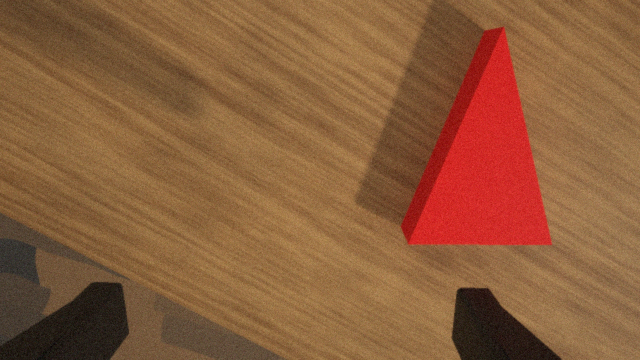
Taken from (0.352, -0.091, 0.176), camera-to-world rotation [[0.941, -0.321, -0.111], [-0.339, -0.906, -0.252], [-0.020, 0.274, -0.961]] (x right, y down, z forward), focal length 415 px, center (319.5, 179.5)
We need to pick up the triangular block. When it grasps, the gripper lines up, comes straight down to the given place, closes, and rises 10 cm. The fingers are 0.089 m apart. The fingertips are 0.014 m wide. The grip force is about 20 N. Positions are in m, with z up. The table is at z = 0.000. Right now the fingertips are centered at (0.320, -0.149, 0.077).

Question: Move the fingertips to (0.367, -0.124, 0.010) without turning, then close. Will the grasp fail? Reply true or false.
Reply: true

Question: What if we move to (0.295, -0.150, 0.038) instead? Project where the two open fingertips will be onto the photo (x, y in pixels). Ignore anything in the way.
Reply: (116, 269) and (356, 272)

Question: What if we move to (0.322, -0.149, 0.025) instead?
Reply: (192, 231) and (419, 234)

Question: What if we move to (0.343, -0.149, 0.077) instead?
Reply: (204, 283) and (540, 288)

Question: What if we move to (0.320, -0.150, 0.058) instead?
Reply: (155, 276) and (436, 280)

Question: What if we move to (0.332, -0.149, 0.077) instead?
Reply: (165, 296) and (496, 301)
